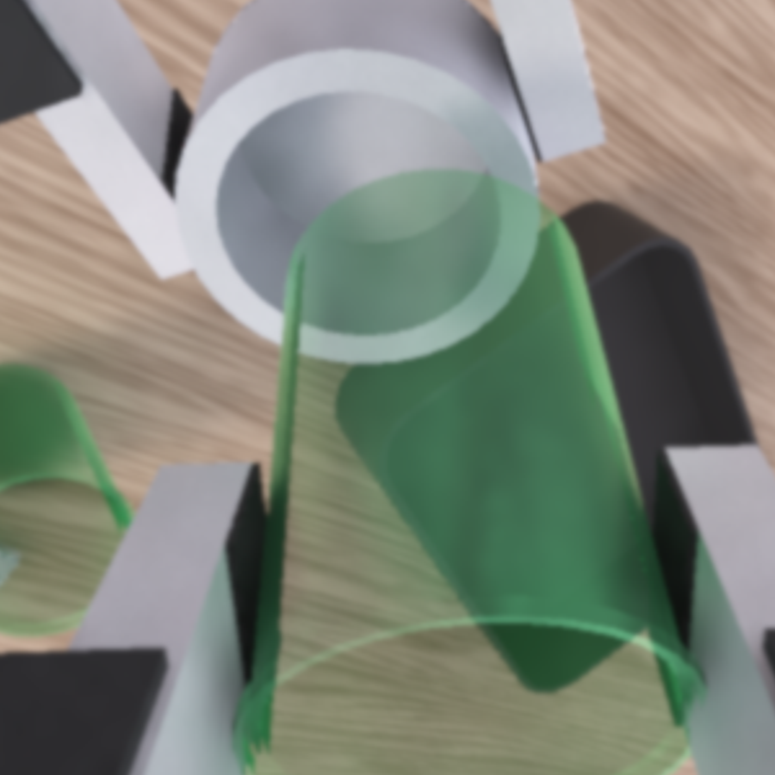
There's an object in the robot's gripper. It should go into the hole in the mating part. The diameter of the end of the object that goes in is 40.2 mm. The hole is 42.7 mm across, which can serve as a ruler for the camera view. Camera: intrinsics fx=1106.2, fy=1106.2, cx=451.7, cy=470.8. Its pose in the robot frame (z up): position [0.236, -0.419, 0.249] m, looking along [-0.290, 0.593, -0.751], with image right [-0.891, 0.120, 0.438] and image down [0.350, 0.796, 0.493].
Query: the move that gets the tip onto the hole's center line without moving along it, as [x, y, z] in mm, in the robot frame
[10.1, 0.5, -5.1]
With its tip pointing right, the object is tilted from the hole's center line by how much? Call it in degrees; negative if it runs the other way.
-3
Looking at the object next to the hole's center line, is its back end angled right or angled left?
Right
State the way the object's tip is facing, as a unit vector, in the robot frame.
[-0.39, -0.24, -0.89]
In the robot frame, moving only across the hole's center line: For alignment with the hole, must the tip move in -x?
No
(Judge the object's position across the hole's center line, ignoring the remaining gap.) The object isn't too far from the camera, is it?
No, it isn't.
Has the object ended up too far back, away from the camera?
No
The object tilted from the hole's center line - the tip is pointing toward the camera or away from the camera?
Toward
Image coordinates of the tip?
(434, 293)
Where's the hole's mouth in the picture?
(359, 224)
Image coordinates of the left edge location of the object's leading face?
(286, 292)
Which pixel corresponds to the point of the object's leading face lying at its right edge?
(578, 293)
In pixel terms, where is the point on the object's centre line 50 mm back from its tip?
(461, 599)
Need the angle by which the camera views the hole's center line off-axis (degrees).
33°
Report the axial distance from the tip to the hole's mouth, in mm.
20 mm
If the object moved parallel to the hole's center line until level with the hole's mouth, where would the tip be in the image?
(433, 213)
